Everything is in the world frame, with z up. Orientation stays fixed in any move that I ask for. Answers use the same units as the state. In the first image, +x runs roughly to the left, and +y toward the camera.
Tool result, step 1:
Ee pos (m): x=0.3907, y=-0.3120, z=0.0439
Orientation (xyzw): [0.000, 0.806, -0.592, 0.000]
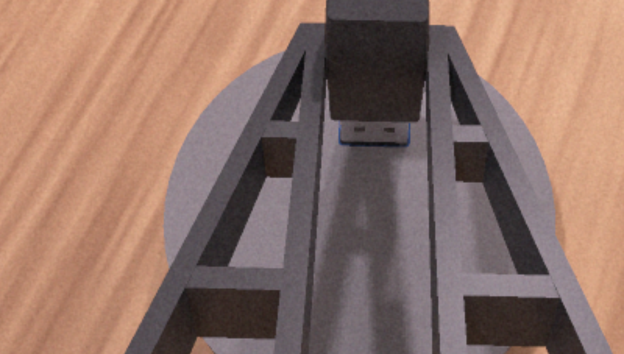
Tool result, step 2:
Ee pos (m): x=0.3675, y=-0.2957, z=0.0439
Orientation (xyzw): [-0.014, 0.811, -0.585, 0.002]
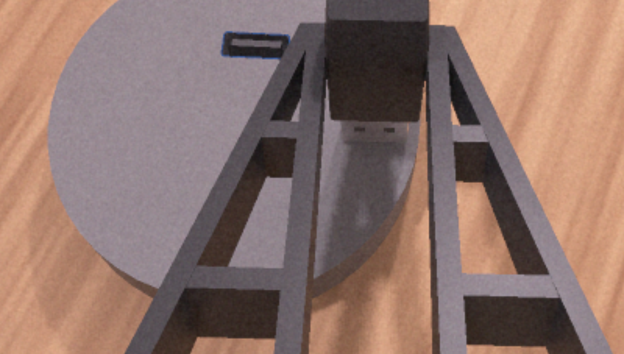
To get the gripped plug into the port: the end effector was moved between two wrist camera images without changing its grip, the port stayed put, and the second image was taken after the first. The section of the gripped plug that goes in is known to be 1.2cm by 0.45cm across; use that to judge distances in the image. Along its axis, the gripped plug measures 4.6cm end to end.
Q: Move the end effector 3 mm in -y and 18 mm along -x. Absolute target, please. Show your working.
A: Now at x=0.3675, y=-0.2957, z=0.0439
Move by x=-0.0180, y=-0.0030, z=0.0000
x: 0.3675 - 0.0180 = 0.3495
y: -0.2957 - 0.0030 = -0.2987
z: 0.0439 + 0.0000 = 0.0439
Answer: x=0.3495, y=-0.2987, z=0.0439
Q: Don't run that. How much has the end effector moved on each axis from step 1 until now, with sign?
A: x=-0.0232, y=0.0163, z=0.0000
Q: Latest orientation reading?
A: [-0.014, 0.811, -0.585, 0.002]
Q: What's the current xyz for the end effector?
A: x=0.3675, y=-0.2957, z=0.0439
